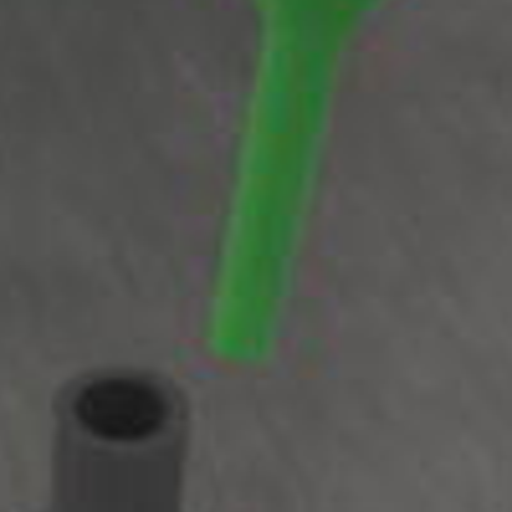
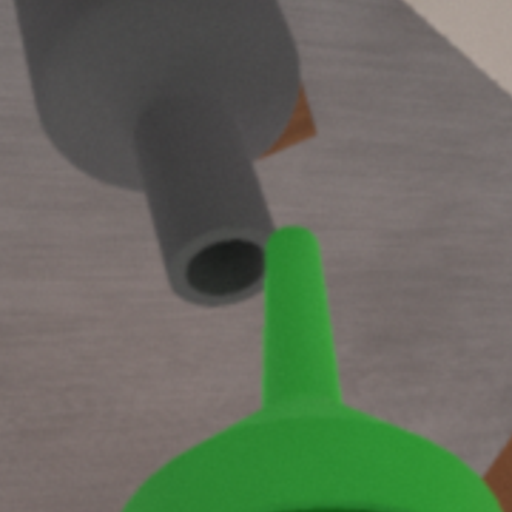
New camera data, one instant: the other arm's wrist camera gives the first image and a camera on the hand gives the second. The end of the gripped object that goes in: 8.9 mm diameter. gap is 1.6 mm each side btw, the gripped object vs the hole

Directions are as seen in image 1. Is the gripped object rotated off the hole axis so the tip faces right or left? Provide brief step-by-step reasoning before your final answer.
Tip at [238, 351]
30 mm back along its center line: [290, 106]
If it were straight, that would be at [263, 140]
The difference has a component of 27.7 px right
At about 8.95 px/mm, that's 27.7 / 8.95 = 3.1 mm
Its rear end leans asin(3.1 / 30) = 6° that way, so its tip points left
Answer: left
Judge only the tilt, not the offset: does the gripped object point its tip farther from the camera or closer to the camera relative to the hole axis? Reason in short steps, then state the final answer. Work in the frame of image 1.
If it were straight, the gripped object would be seen about 51° from end-on
It's seen about 75° from end-on
Its rear end leans 75 - 51 = 24° farther from the camera, so its tip points closer to the camera
Answer: closer
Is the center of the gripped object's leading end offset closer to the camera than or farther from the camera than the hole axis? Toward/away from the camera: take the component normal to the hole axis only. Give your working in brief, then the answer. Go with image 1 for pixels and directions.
Image 1: tip at [238, 351], hole at [121, 409]
Image 2: tip at [292, 249], hole at [226, 268]
Let g be the gap along the axis, d the offset away from image 1's camera, and s the offset to the right in image 1
s ≈ 13.8 mm
In image 1 it looks 7.8 mm out along the axis: 0.75 g + 0.66 d - 0.03 s = 7.8
In image 2 it looks 0.0 mm out along the axis: 0.77 g - 0.5 d - 0.4 s = 0.0
Solving: g = 8.8 mm, d = 2.5 mm
Answer: farther
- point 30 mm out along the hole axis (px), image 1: [132, 210]
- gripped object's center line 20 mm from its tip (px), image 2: [297, 330]
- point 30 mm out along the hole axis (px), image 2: [279, 437]
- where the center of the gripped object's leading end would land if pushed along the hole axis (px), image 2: [276, 202]
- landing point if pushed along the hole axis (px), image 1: [232, 405]
